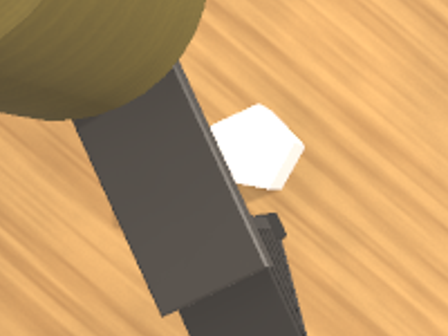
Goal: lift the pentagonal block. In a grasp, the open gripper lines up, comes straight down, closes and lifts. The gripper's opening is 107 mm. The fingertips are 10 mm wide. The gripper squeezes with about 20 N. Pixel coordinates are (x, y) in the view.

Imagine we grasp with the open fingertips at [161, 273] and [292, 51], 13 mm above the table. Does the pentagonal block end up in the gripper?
Yes.
